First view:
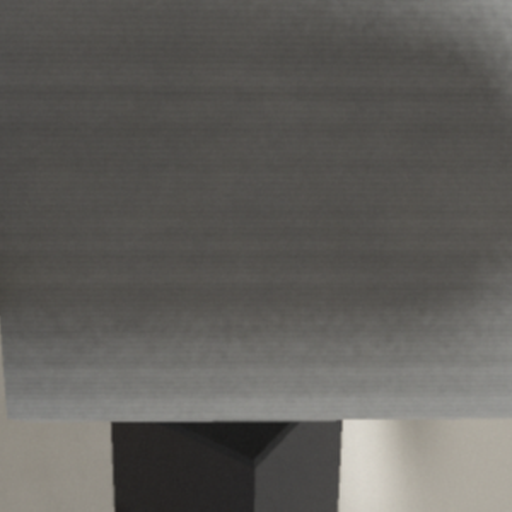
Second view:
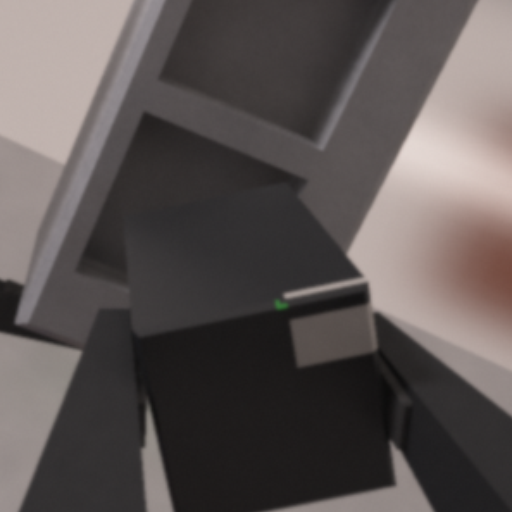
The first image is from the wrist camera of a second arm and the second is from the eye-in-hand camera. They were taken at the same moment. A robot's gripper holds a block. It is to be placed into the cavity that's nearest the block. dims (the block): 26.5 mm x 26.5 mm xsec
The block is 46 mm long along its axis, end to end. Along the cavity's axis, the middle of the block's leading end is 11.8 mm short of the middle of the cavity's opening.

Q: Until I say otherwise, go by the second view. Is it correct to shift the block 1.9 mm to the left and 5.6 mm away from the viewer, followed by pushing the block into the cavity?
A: Not yet. That move goes the wrong way. Roll the block 35 degrees clockwise, as seen from its back end. Move the block 1.9 mm to the left and 5.6 mm toward the viewer. Then push it straight in.
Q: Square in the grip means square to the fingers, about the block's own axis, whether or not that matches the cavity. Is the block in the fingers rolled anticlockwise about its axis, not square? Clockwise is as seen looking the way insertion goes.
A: yes
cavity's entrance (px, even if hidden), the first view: (250, 334)
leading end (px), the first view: (230, 383)
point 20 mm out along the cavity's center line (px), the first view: (248, 449)
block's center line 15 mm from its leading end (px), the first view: (230, 463)
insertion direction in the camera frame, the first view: [0.01, -0.96, -0.28]
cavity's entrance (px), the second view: (190, 226)
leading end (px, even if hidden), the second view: (218, 274)
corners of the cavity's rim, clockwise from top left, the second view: (143, 110), (308, 180), (232, 333), (74, 271)
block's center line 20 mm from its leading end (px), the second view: (236, 322)
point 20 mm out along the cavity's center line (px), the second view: (202, 264)
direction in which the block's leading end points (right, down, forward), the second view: [-0.04, -0.28, 0.96]
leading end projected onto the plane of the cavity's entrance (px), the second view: (210, 251)
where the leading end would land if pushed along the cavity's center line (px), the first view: (231, 316)
